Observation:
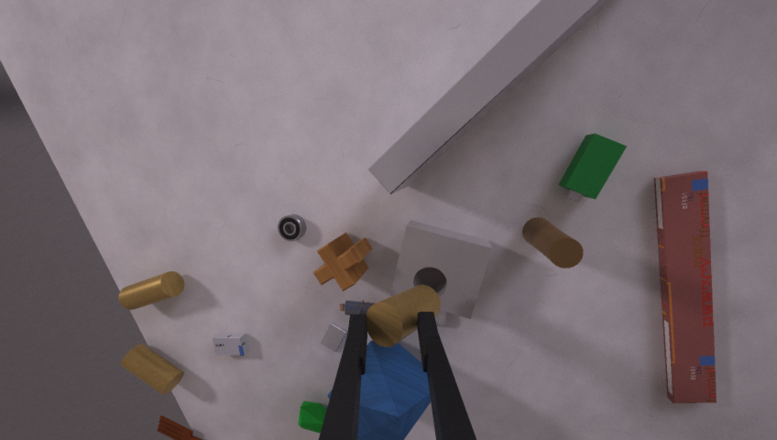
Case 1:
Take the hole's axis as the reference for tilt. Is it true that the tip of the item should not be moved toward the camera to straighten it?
No
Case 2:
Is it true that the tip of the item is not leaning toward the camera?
Yes
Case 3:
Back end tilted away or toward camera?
toward
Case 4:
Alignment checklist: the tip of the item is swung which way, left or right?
right
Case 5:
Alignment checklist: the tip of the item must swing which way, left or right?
left
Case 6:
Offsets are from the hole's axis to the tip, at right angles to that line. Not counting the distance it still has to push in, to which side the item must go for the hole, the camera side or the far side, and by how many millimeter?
To the camera side, 5.6 mm.
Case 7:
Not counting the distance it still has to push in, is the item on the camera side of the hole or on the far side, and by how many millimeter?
On the far side, 5.6 mm.
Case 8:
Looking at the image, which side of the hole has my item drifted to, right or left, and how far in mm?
Left, 1.5 mm
